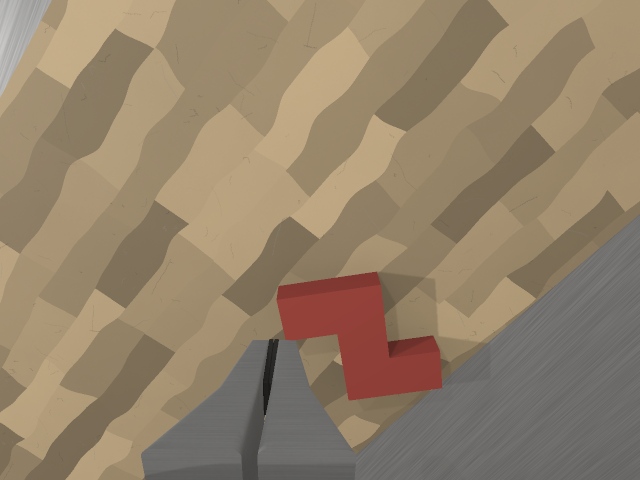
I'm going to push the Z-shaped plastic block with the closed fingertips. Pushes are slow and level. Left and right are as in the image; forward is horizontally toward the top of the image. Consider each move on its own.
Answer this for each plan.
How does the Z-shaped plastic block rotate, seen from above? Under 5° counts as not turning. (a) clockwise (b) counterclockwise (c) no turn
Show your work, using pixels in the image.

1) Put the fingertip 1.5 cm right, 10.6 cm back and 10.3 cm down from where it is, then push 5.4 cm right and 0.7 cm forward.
Center of mass: [362, 338]
Path: [320, 388] to [407, 379]
Looking along the push, its line passes 3.5 cm right of the center of mass.
Pushing on the right turns it counterclockwise.
Answer: b

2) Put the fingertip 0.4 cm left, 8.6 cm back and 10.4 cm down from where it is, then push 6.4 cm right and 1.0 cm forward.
Center of mass: [362, 338]
Path: [287, 361] to [395, 346]
Looking along the push, its line passes 1.1 cm right of the center of mass.
Pushing on the right turns it counterclockwise.
Answer: b

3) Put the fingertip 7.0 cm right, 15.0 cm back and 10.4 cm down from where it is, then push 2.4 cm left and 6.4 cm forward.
Center of mass: [362, 338]
Path: [403, 438] to [371, 360]
The line of the push goes through the center of mass.
That leaves almost no lever to turn it.
Answer: c

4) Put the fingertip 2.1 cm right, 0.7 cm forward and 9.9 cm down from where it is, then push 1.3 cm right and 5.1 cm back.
Center of mass: [362, 338]
Path: [331, 216] to [353, 303]
The line of the push goes through the center of mass.
That leaves almost no lever to turn it.
Answer: c
